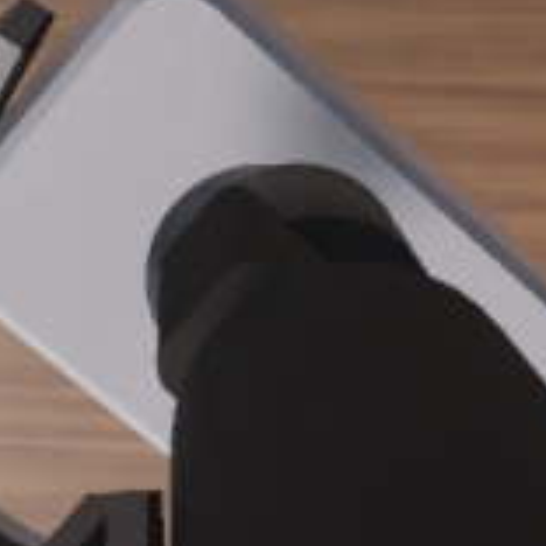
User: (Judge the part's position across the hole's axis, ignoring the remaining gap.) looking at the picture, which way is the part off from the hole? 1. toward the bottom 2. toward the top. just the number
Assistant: 2
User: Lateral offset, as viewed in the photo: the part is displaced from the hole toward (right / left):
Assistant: Right
